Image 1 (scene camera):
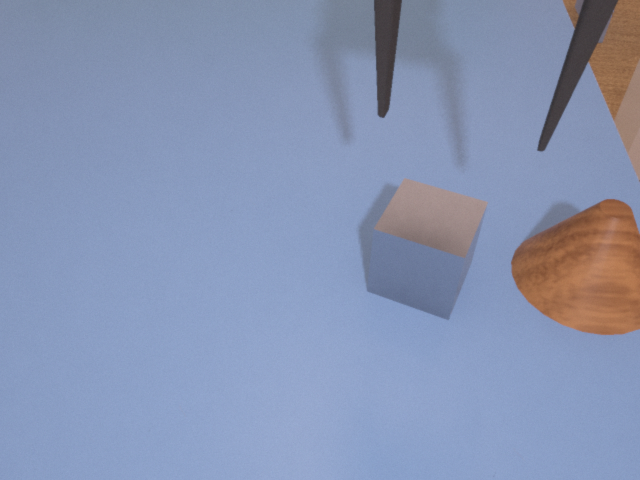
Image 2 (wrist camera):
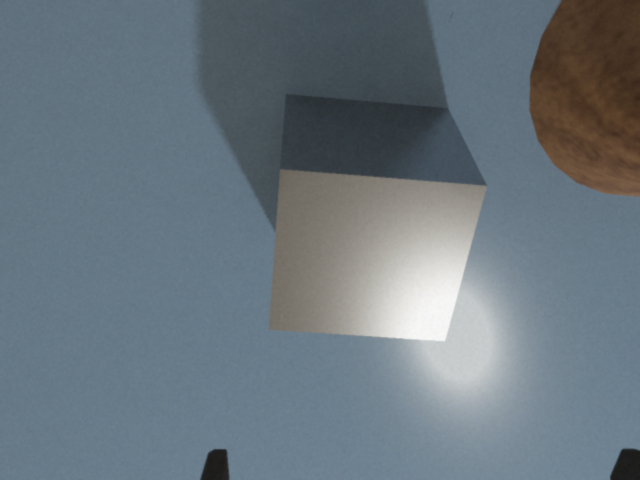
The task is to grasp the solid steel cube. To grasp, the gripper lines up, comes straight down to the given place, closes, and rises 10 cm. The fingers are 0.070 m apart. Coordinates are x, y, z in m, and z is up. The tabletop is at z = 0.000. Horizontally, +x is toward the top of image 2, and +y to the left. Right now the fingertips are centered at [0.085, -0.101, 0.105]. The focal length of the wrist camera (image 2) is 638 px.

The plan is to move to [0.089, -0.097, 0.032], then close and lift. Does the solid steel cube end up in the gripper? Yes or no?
Yes
